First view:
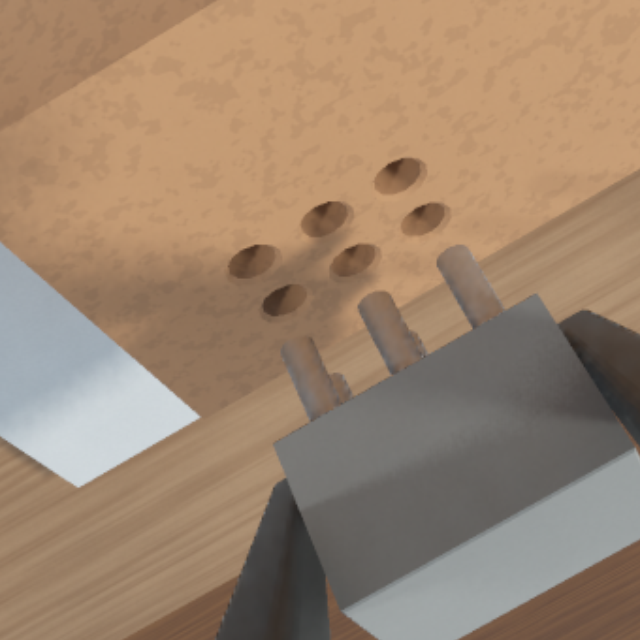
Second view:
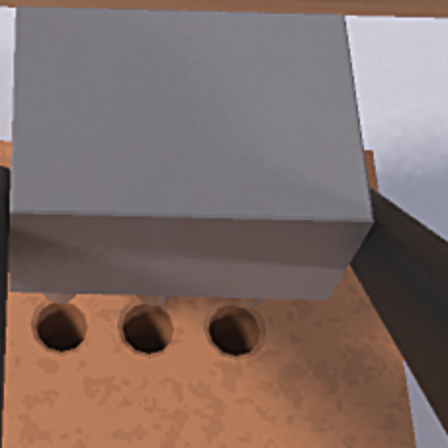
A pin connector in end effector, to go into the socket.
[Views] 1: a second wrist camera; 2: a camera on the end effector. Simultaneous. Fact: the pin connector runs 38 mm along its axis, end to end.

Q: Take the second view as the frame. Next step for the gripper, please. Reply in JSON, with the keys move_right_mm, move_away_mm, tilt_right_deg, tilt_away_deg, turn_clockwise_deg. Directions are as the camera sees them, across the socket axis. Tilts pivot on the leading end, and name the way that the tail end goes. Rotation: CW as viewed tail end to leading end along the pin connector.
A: {"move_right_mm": 0.8, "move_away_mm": 0.7, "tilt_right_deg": 0, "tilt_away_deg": 0, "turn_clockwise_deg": 0}
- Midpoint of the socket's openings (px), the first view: (341, 243)
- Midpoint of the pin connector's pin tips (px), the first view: (388, 322)
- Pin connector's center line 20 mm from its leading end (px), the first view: (450, 441)
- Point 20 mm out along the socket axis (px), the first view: (395, 348)
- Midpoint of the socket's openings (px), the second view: (147, 285)
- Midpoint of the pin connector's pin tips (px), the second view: (151, 244)
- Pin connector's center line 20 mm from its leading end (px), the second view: (168, 179)
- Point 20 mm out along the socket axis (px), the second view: (161, 229)
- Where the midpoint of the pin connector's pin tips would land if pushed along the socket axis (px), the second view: (140, 288)
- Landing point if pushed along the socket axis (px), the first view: (345, 239)
